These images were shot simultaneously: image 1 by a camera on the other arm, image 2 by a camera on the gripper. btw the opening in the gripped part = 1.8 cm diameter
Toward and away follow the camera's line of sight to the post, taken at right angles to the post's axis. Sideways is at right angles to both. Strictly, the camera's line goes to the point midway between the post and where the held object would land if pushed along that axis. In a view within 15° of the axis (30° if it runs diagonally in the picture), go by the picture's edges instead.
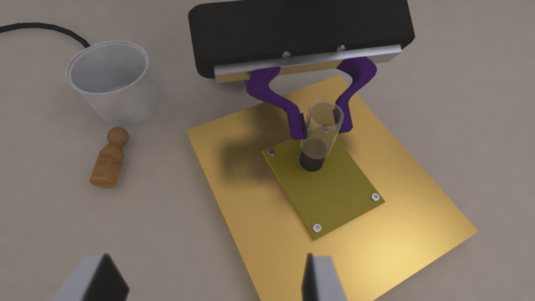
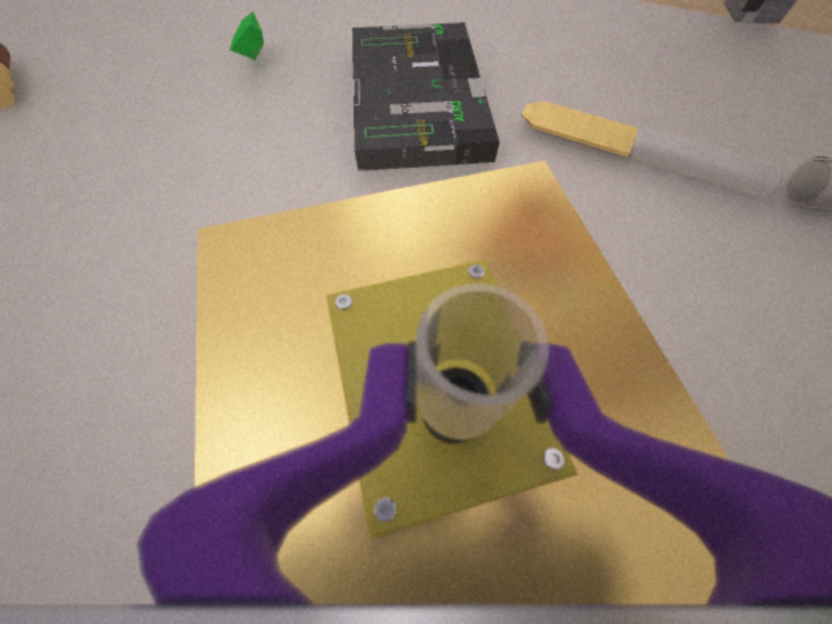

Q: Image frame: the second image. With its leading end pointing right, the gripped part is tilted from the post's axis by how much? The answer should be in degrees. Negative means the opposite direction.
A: 0.0
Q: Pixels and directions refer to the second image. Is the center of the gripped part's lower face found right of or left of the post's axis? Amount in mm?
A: 0 mm
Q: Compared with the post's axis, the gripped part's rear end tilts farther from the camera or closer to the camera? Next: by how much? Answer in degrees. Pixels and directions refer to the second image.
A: 0.0°
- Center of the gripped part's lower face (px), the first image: (315, 146)
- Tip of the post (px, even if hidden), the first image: (315, 146)
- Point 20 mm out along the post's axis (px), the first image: (321, 128)
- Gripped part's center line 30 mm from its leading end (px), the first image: (324, 118)
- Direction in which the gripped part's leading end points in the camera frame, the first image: [-0.04, 0.55, 0.84]
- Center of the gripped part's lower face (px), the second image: (459, 394)
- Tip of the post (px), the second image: (459, 394)
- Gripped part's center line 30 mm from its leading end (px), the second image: (478, 349)
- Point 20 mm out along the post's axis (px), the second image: (470, 368)
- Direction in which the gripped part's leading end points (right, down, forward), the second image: [0.00, 0.46, 0.89]
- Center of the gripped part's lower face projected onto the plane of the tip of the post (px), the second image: (459, 394)
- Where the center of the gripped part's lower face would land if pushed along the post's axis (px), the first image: (315, 146)
